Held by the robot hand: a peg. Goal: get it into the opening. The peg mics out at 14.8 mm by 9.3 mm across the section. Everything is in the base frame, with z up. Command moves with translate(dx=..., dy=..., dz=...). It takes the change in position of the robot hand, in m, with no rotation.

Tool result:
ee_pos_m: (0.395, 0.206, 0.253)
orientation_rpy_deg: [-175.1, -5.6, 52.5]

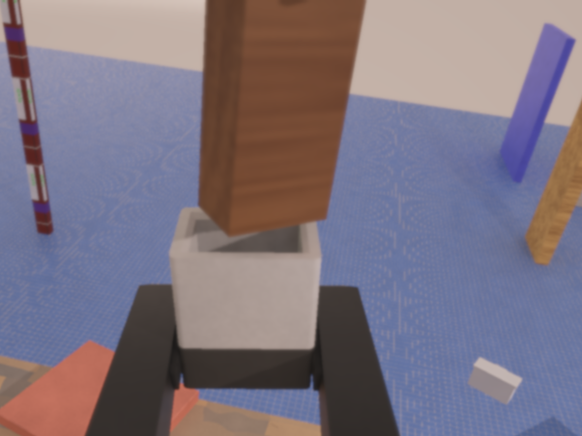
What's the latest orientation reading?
[-175.1, -5.6, 52.5]
